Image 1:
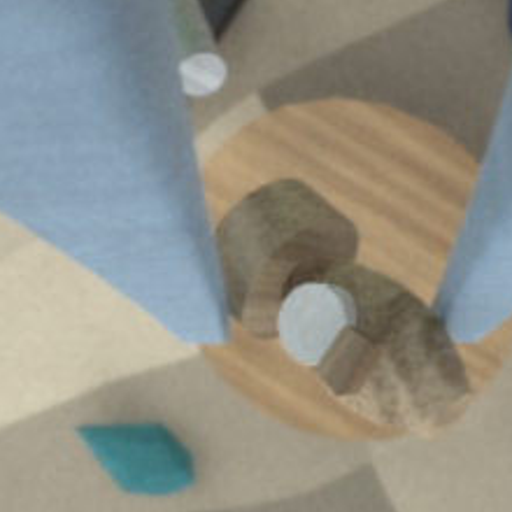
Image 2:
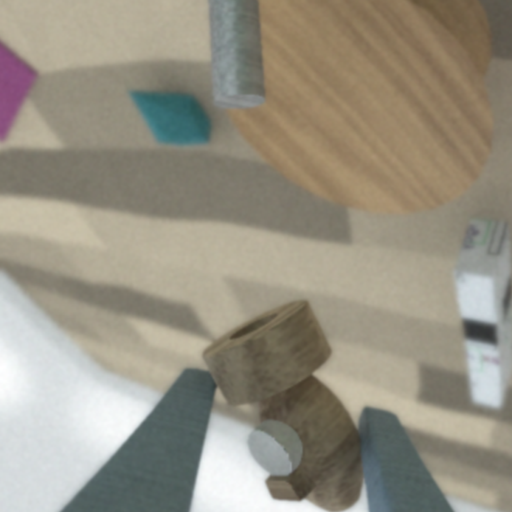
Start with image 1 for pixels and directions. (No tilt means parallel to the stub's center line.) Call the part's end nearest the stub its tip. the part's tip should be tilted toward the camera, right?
no

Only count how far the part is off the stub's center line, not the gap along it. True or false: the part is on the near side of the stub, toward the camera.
False

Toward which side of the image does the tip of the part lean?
Left
